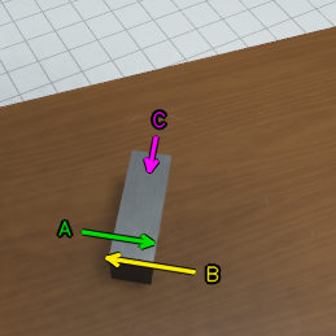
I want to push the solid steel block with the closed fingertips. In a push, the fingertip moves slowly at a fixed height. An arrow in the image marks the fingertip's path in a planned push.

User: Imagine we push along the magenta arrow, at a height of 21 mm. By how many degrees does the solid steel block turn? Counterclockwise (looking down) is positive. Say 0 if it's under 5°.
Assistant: 0
